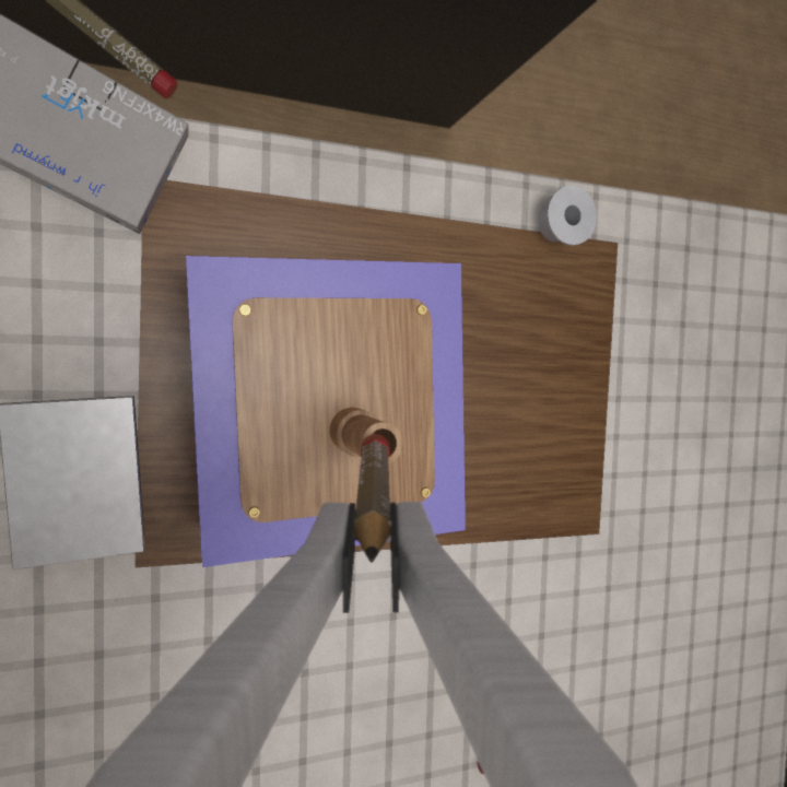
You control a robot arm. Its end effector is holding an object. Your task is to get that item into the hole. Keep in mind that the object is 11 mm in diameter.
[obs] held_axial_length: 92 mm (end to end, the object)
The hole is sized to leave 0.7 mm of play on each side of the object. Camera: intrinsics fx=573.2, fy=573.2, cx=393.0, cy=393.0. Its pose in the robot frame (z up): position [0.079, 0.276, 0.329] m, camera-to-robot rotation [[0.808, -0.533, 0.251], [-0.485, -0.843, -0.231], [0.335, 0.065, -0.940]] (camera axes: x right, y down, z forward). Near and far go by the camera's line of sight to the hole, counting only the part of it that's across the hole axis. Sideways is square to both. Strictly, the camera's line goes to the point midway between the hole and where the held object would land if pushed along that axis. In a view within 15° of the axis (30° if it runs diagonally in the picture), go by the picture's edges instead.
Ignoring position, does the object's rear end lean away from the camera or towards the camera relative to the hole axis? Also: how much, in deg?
13° towards

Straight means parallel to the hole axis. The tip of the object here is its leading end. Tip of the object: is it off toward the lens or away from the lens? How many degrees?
Away from the lens, 13°

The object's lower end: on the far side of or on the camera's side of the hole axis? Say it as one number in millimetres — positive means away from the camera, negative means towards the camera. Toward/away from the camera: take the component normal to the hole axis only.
-2.6

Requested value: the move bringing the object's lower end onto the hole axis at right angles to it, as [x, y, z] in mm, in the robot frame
[3.3, -1.1, 0.0]

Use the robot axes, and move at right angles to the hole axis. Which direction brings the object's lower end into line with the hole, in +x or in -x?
+x

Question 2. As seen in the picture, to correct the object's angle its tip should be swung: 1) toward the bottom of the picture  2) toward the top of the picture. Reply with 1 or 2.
1

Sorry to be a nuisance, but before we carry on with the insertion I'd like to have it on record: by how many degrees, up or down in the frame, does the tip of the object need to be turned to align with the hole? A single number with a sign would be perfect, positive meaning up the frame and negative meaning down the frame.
-15°

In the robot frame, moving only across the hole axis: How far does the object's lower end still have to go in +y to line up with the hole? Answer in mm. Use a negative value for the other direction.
-1.1

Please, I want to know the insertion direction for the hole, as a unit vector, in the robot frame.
[0.00, 0.00, -1.00]

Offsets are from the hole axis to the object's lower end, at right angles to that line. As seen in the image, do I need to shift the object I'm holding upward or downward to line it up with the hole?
upward

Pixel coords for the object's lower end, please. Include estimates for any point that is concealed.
[375, 447]

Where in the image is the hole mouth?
[382, 444]

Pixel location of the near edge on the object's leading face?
[365, 441]

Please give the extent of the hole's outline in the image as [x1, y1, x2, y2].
[367, 428, 396, 459]

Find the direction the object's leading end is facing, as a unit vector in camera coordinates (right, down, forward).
[-0.02, -0.20, 0.98]

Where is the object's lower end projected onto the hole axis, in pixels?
[383, 444]

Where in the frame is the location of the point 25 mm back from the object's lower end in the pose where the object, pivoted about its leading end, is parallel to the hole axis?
[397, 458]

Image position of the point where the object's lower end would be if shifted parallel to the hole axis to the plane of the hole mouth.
[374, 446]
